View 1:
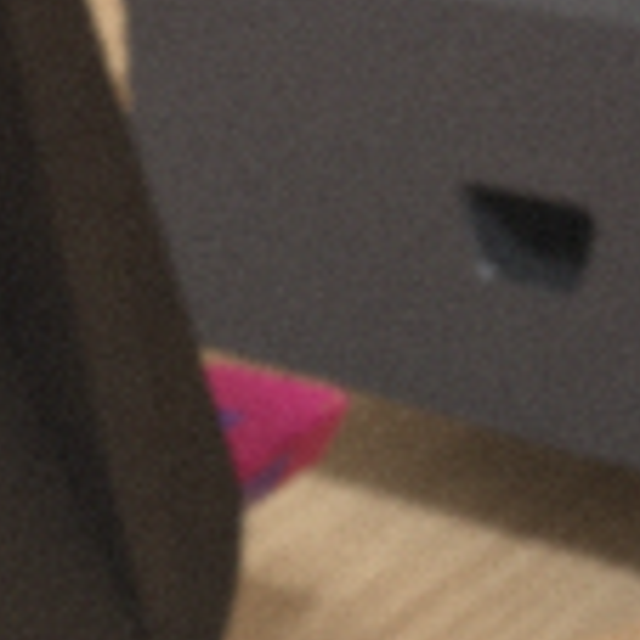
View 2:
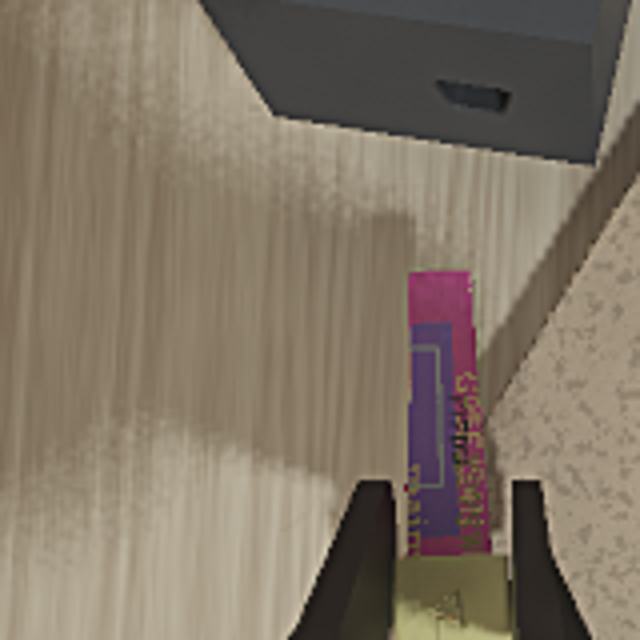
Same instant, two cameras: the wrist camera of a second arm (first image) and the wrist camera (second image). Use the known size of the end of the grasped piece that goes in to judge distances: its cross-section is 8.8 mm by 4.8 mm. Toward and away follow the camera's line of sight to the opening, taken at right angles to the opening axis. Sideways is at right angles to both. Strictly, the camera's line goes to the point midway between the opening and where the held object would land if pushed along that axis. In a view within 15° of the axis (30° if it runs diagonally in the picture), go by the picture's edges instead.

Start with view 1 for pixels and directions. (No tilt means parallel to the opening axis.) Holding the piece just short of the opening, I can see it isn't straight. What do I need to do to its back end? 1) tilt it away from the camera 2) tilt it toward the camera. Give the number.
1

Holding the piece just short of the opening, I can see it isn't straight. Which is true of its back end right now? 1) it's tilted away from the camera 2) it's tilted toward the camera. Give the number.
2

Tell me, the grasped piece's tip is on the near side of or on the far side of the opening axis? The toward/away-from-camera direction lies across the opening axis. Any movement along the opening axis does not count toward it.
far side

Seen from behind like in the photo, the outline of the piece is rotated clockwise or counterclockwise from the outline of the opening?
clockwise

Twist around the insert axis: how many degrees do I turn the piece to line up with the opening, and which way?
6°, counterclockwise

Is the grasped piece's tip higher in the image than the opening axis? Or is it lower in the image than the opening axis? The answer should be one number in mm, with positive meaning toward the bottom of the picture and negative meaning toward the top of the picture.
3.1

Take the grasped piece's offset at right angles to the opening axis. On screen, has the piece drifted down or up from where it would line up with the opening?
Down
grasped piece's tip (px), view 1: [281, 411]
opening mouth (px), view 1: [526, 242]
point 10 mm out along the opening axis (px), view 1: [425, 287]
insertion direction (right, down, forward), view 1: [0.73, -0.23, 0.65]
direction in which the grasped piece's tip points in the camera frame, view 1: [0.52, -0.18, 0.83]
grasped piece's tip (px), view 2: [440, 277]
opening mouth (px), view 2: [474, 99]
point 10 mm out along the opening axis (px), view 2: [458, 171]
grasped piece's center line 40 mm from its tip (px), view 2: [452, 567]
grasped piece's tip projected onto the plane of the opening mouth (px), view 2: [477, 114]
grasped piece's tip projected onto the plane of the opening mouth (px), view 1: [527, 298]

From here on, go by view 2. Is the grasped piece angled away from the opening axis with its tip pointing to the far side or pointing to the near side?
far side

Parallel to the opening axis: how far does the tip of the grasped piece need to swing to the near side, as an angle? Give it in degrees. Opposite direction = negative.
8
